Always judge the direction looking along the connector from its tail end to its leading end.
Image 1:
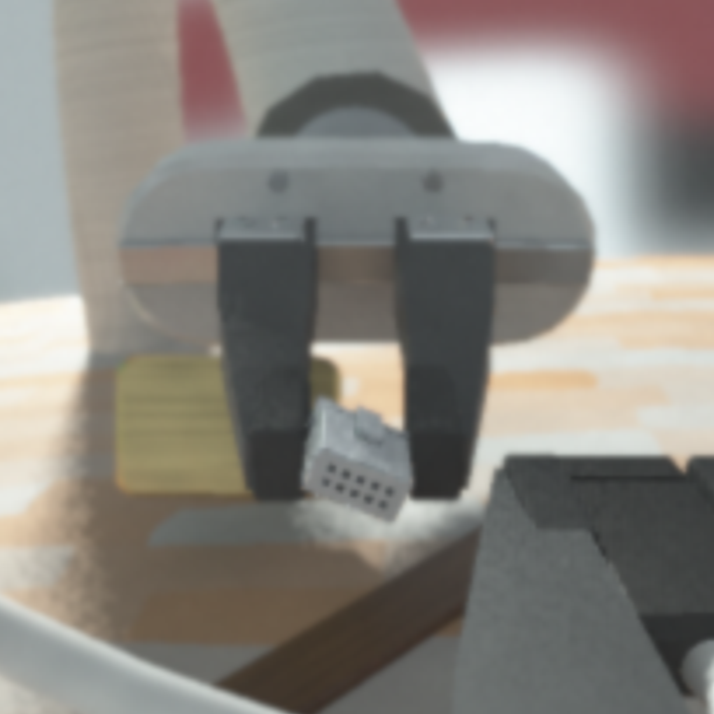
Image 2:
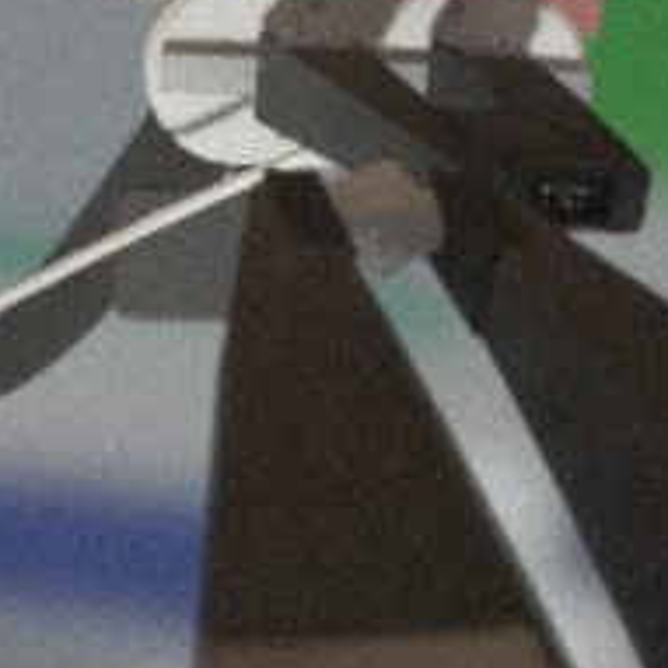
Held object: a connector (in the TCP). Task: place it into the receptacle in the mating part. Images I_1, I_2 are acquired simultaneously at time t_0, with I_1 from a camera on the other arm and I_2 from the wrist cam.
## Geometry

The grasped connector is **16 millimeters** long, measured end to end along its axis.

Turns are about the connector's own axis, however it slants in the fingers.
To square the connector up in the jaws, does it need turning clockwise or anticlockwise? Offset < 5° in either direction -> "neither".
clockwise

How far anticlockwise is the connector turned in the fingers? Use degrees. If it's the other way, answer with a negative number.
23
